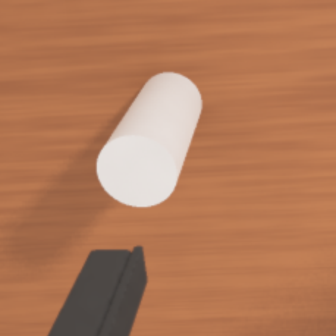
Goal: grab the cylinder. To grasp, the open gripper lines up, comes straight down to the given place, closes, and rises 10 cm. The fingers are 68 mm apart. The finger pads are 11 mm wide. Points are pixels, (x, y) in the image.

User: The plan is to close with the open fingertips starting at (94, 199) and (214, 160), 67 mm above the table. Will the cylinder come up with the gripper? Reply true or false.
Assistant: false
